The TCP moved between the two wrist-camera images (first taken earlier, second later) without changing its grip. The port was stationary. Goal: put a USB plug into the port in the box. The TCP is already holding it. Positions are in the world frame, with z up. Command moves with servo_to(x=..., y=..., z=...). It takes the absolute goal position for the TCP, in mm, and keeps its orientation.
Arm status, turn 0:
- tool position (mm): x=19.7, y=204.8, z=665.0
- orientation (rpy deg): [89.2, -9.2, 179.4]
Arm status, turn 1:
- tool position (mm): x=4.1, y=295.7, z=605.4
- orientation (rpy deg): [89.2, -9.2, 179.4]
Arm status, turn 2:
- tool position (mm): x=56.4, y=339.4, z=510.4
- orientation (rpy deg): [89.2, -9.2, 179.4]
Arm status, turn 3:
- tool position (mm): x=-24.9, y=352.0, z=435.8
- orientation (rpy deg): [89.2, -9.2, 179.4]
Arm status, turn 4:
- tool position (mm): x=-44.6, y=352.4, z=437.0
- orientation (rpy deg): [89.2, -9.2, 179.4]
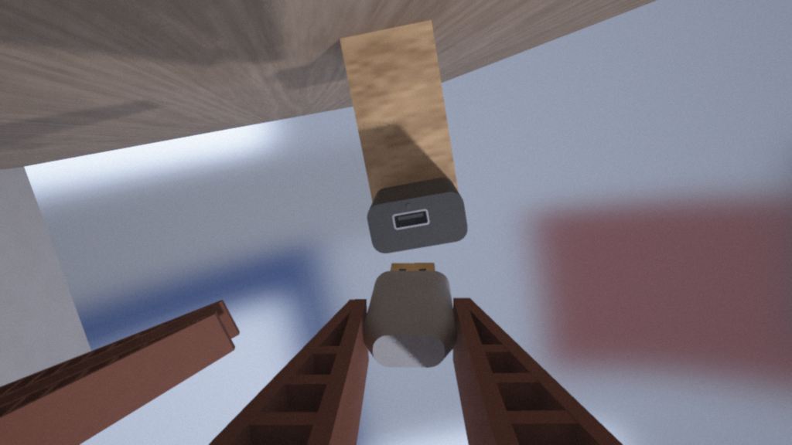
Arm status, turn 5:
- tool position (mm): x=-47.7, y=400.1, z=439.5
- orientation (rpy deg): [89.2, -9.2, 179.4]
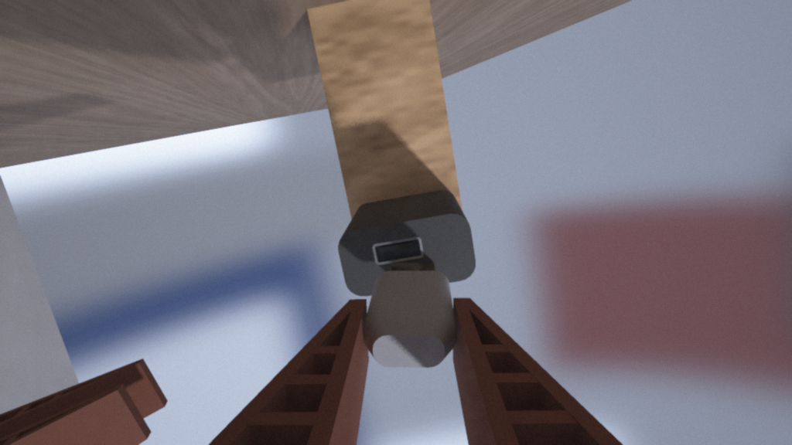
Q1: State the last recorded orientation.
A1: [89.2, -9.2, 179.4]
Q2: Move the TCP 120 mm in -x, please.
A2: servo_to(x=-167.7, y=400.1, z=439.5)
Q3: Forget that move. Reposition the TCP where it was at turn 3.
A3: servo_to(x=-24.9, y=352.0, z=435.8)
